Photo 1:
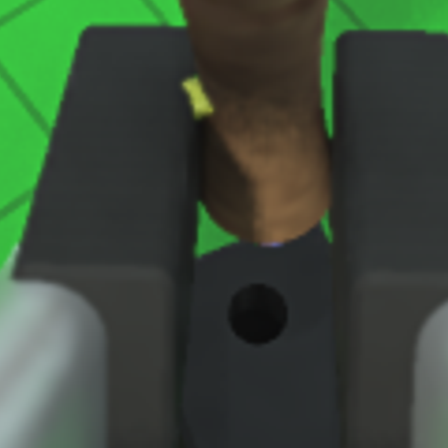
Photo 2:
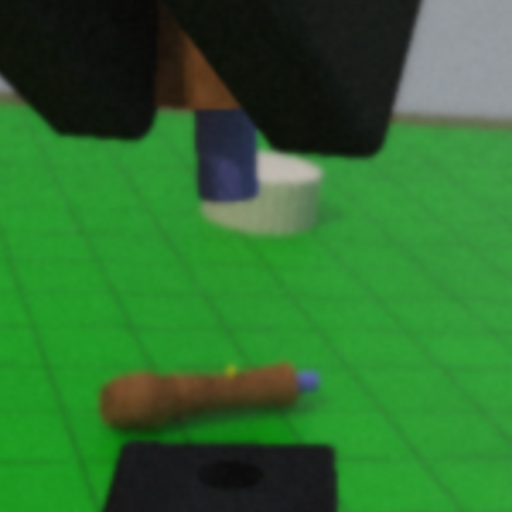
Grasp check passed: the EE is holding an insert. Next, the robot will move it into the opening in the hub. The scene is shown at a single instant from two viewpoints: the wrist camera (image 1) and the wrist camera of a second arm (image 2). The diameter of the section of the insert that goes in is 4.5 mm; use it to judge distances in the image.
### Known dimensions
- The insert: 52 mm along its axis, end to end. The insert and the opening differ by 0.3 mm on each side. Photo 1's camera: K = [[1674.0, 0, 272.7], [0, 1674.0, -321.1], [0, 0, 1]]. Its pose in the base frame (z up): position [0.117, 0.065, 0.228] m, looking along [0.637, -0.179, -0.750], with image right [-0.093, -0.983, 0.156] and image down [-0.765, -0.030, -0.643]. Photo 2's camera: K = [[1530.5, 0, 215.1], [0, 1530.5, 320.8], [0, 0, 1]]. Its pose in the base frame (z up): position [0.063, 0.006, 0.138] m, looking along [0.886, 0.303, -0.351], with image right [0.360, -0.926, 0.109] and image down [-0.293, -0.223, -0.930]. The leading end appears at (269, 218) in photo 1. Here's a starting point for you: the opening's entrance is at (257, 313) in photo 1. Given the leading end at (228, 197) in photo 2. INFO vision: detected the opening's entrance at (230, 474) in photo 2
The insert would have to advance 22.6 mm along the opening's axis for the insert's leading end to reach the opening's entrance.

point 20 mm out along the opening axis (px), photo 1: (267, 231)
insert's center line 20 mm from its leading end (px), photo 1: (260, 87)
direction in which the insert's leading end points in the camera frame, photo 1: [0.03, 0.67, 0.74]
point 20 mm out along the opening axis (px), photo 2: (228, 231)
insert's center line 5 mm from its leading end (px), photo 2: (225, 129)
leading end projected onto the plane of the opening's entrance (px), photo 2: (230, 474)
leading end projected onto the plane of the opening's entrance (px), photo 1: (257, 313)
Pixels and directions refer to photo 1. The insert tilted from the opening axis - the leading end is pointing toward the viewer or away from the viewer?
toward
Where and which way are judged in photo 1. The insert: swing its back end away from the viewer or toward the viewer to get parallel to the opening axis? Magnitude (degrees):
4 degrees toward
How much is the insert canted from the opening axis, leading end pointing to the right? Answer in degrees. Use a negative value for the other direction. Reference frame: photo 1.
5
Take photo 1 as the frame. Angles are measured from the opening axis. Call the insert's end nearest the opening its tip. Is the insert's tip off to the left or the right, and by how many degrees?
The right, 5°
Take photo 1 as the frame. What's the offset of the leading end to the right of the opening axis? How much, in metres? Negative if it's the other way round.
0.000
